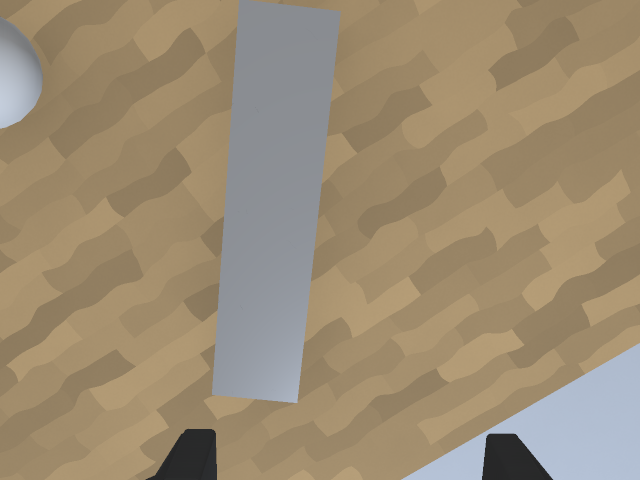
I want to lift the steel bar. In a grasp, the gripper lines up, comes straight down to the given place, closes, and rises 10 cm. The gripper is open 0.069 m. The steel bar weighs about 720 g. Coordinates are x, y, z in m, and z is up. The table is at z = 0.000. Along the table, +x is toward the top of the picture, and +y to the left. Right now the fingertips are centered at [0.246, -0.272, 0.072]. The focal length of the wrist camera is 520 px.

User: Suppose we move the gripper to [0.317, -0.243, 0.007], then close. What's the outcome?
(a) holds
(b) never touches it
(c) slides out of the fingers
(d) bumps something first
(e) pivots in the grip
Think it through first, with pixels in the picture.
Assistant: Open fingertips: [160, 167] and [358, 170]
Their height above the table: 0.007 m
Way in: clear.
The fingers overlap it by 0.016 m from their tips.
Width at the pads: 0.030 m
Once gripped, the pads press on it head-on.
Weight: about 720 g
Center of mass: [273, 212], 0.015 m horizontally from the middle of where it's gripped
The pads can hold that.
Answer: a
